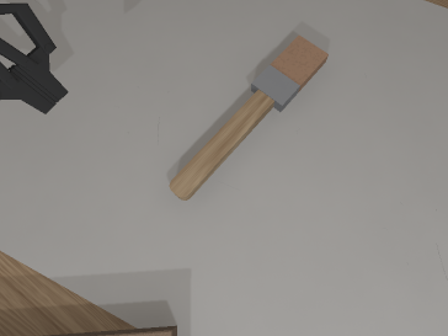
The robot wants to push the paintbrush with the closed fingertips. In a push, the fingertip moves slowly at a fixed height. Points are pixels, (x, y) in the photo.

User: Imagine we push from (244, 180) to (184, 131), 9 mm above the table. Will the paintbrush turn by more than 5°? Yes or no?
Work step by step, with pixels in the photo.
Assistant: In the photo, it goes mostly left.
The center of mass is at (260, 103).
The push's line passes below the center of mass.
Pushing left, below the center of mass, turns it clockwise.
Answer: Yes
